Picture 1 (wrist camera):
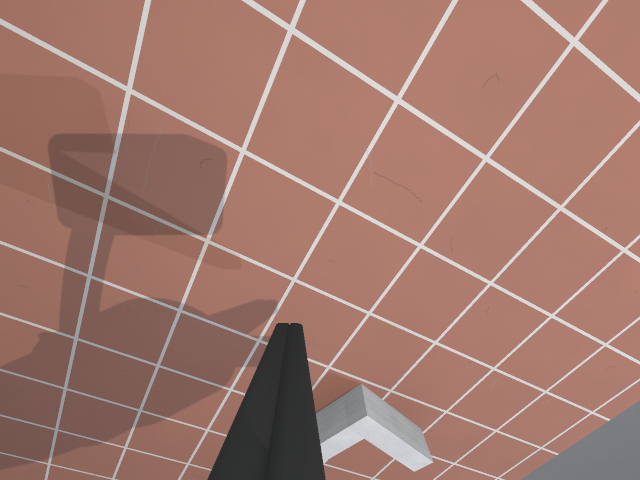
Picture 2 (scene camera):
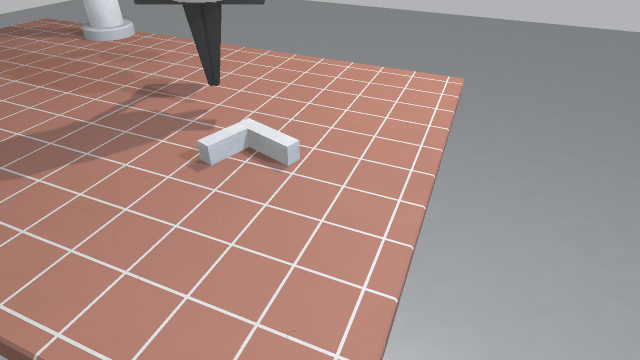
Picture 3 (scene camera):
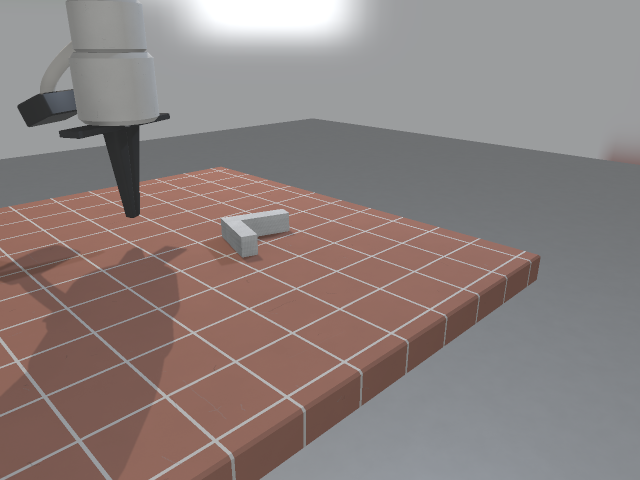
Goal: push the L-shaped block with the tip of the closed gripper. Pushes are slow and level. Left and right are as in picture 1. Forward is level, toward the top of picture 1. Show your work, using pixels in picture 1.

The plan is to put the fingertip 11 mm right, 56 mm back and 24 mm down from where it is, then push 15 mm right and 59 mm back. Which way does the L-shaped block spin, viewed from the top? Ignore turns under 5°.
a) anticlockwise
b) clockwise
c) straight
Center of mass: [364, 429]
Path: [313, 369] to [333, 426]
Looking along the push, its line passes 22 mm right of the center of mass.
Pushing on the right turns it counterclockwise.
Answer: a
